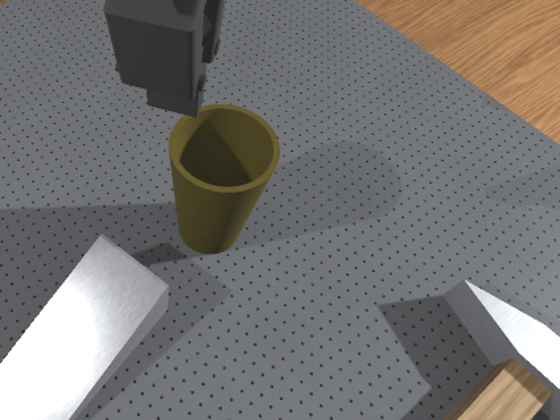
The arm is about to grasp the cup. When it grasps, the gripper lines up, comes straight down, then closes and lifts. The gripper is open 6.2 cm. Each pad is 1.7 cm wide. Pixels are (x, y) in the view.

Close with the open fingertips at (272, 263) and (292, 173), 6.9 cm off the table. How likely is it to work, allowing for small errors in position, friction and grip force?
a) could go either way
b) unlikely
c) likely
b
